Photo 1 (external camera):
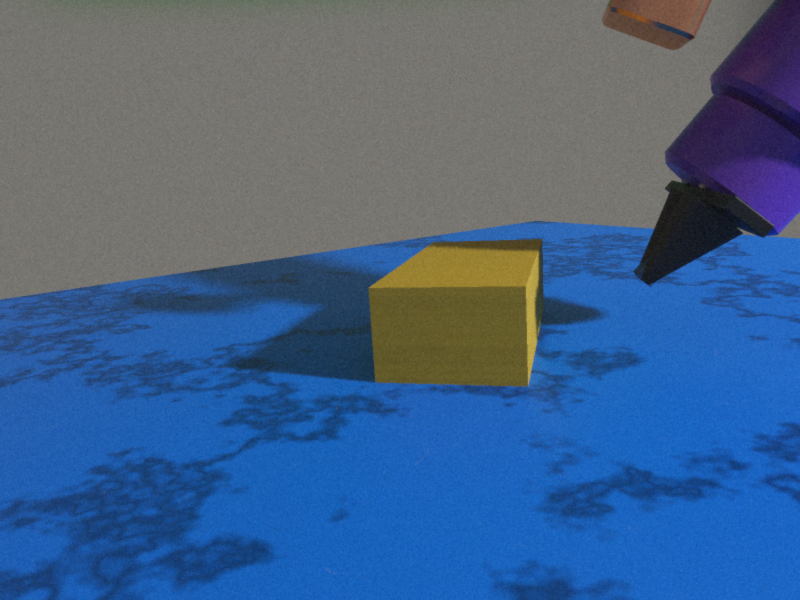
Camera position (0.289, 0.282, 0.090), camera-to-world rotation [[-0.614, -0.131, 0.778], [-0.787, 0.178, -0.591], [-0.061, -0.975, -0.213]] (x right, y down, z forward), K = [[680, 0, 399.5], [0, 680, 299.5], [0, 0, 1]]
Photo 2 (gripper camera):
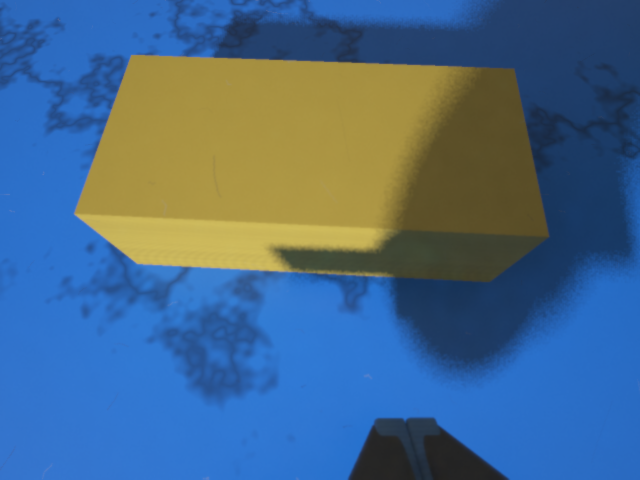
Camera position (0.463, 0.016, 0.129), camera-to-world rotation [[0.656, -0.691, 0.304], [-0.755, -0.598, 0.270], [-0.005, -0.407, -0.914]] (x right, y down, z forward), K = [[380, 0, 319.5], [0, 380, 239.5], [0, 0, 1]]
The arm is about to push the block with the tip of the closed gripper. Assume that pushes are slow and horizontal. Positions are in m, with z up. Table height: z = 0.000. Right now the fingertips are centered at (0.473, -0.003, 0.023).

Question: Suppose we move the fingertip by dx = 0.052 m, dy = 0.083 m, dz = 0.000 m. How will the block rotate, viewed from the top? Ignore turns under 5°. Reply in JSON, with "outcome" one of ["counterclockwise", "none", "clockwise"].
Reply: {"outcome": "none"}
